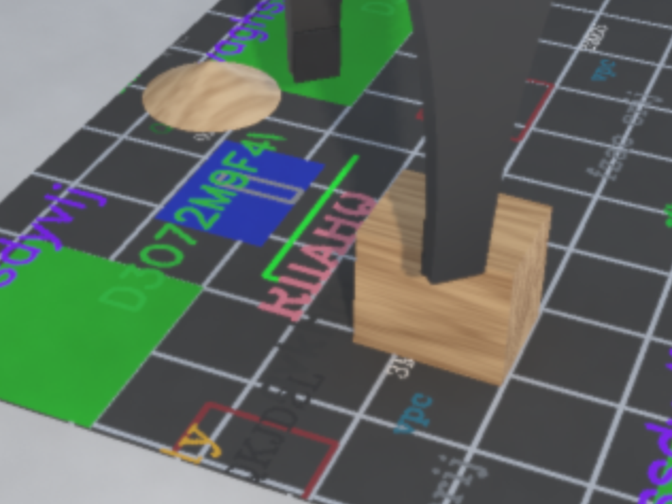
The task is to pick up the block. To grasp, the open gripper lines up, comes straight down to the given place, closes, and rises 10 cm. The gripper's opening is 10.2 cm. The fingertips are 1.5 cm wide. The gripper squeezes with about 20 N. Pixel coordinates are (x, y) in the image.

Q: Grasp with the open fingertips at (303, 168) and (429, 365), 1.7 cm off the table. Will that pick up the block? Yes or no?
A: No
